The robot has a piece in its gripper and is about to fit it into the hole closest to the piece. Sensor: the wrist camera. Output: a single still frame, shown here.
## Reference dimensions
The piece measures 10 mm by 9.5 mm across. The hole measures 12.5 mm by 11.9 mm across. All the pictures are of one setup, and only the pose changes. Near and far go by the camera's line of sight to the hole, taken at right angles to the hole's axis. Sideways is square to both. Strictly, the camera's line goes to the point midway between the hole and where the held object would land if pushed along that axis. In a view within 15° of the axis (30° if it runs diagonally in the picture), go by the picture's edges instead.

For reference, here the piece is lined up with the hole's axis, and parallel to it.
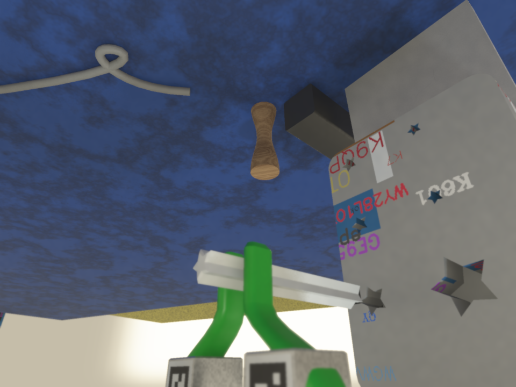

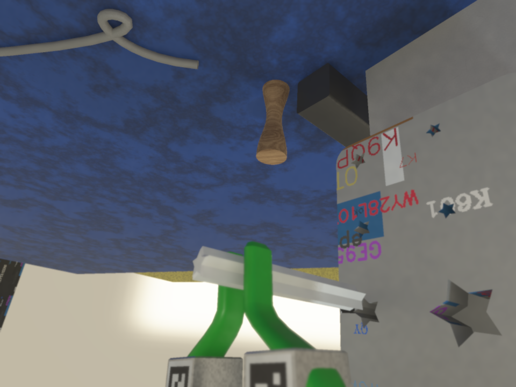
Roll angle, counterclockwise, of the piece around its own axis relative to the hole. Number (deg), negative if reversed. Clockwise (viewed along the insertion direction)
-16
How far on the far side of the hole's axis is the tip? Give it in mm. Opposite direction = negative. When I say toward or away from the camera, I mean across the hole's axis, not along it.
1
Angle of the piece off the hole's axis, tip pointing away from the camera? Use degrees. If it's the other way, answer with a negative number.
-2
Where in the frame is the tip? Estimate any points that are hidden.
(356,299)
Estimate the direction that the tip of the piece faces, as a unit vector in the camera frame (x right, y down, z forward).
[0.80, 0.31, 0.51]

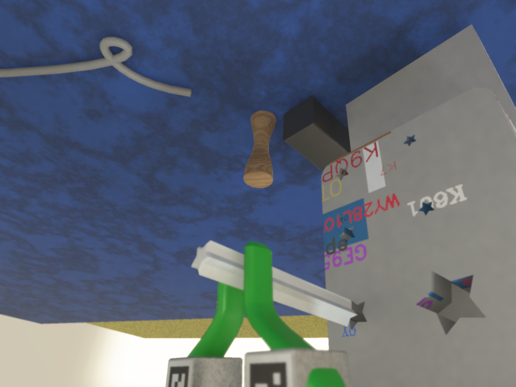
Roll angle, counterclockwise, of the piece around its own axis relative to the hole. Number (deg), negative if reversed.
21
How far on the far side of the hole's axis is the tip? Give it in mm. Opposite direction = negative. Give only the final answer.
1
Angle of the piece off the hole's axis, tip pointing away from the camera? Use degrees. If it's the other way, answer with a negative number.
0
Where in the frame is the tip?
(346,313)
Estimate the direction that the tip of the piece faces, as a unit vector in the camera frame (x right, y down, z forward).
[0.73, 0.42, 0.53]

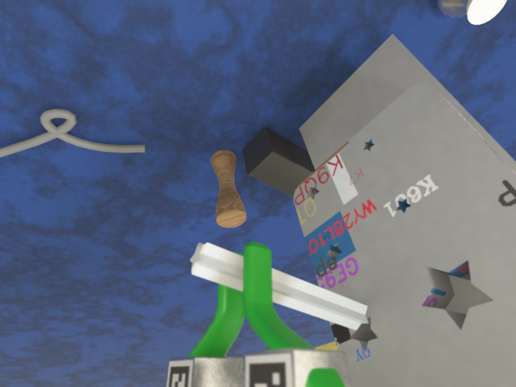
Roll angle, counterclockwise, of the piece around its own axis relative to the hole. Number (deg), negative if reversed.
-14
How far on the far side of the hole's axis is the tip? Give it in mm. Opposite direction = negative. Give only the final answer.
1
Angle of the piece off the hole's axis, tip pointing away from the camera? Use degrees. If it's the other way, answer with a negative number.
-5
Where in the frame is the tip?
(360,316)
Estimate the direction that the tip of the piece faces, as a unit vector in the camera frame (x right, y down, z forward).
[0.80, 0.41, 0.43]

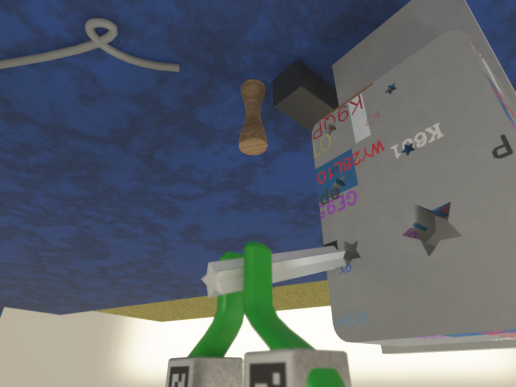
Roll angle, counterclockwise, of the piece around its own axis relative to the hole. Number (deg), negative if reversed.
-17
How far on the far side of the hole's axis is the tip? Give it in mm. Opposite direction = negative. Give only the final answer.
2
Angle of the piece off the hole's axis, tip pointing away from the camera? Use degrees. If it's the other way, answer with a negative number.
13
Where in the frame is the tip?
(337,257)
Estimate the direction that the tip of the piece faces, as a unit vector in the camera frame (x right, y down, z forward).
[0.69, 0.05, 0.73]

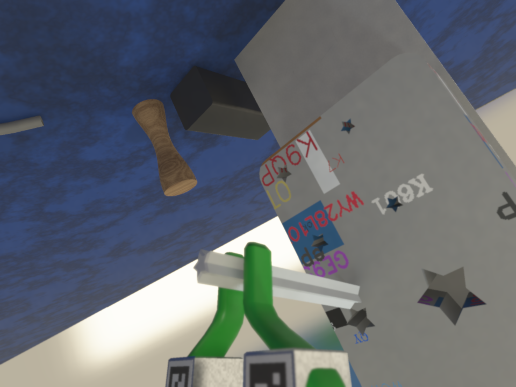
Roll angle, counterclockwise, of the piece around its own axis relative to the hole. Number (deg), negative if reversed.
-9
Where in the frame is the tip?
(352,295)
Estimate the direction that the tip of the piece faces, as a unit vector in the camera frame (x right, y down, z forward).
[0.78, 0.30, 0.55]

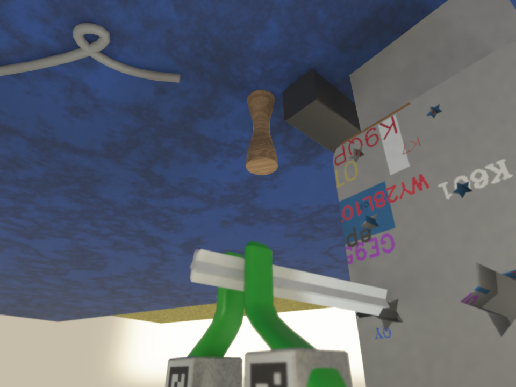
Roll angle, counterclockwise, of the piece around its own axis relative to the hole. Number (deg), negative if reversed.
0
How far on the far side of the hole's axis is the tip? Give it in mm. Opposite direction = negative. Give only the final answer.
2
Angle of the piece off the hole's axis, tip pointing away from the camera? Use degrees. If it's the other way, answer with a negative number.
-15
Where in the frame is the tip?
(381,301)
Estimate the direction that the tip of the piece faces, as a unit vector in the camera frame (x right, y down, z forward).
[0.91, 0.27, 0.33]

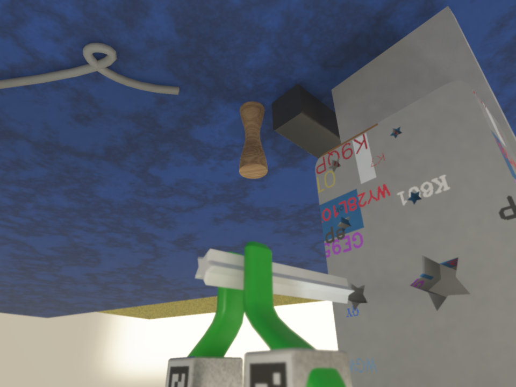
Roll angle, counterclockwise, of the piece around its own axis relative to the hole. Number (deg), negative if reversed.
26
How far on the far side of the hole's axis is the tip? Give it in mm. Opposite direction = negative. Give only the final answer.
-3
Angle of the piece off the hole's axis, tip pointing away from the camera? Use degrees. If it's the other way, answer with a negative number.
3
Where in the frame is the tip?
(344,291)
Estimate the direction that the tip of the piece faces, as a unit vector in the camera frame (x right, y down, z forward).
[0.73, 0.29, 0.62]
